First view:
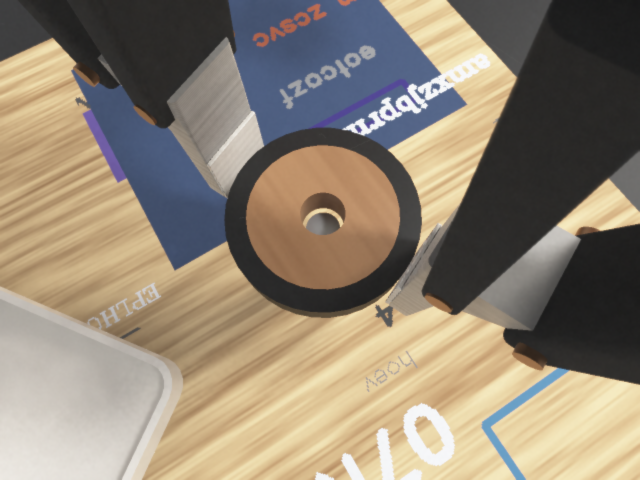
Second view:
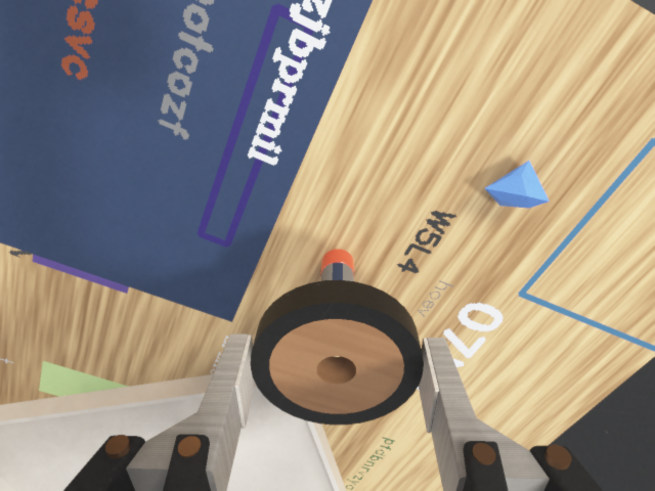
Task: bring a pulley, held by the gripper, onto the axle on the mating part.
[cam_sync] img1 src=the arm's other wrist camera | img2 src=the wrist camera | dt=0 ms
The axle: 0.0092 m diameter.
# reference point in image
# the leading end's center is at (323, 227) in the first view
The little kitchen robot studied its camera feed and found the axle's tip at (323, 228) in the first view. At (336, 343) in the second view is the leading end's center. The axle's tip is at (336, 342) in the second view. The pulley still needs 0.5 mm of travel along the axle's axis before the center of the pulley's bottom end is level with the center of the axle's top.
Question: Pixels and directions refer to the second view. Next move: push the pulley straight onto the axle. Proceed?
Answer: Yes. It's lined up and straight, so push it straight on.
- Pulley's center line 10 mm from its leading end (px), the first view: (322, 214)
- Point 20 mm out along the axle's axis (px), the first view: (322, 198)
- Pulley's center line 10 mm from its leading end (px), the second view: (336, 369)
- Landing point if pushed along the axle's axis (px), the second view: (336, 342)
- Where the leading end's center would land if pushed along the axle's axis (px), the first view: (323, 228)
